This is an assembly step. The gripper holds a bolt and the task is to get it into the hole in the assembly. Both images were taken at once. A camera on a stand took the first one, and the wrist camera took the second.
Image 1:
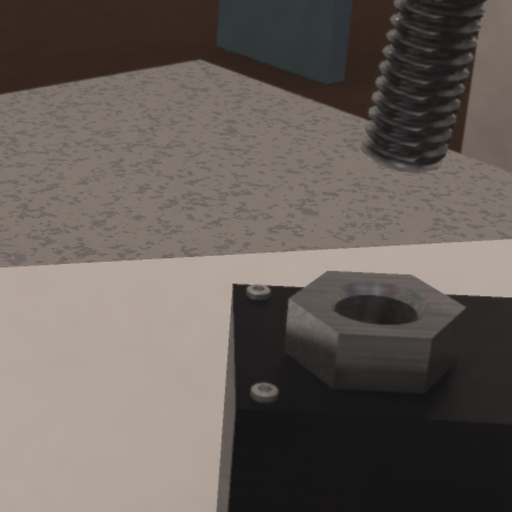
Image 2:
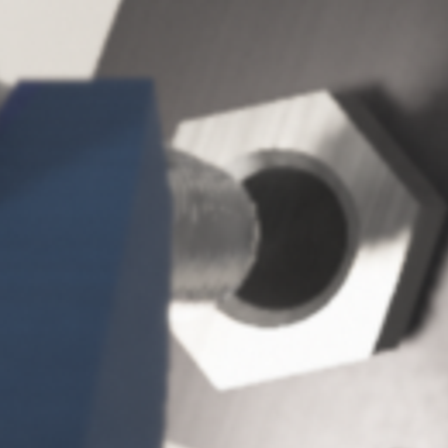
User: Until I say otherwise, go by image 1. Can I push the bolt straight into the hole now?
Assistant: Not yet. Tilt the bolt's tail end 6.7 deg to the left and 3.1 deg away from the viewer, pivoting on its tip. Shift the bolt 1.2 mm to the left and 1.4 mm away from the viewer. Then slide it straight in.
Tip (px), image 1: (401, 156)
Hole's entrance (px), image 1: (377, 302)
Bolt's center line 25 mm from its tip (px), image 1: (434, 26)
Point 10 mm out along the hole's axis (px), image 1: (382, 255)
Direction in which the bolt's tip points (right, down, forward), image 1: [-0.11, 0.85, 0.52]
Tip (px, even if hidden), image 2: (180, 238)
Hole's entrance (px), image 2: (272, 238)
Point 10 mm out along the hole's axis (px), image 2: (240, 239)
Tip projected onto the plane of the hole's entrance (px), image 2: (288, 234)
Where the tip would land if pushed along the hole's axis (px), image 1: (382, 306)

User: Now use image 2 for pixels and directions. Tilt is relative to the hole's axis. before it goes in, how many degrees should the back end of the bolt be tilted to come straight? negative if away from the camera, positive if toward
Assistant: -5.9°

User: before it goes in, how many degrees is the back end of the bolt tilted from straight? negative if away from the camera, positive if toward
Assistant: +5.9°

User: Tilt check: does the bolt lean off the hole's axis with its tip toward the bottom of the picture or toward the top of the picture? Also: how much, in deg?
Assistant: Down, 4.4 deg
